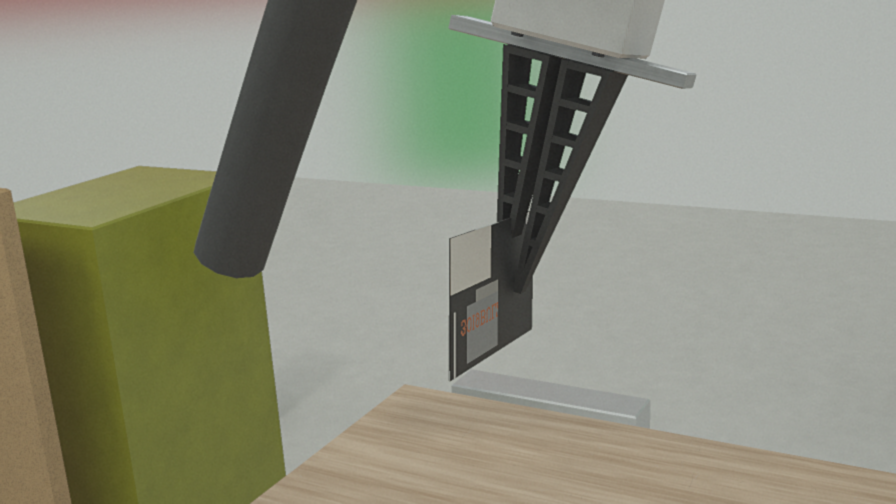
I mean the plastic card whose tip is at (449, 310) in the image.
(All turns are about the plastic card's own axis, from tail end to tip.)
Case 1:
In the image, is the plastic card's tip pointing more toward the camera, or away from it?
toward

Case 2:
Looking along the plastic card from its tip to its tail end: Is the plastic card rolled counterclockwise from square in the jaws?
yes

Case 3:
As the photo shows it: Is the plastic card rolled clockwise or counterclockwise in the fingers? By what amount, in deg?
14° counterclockwise
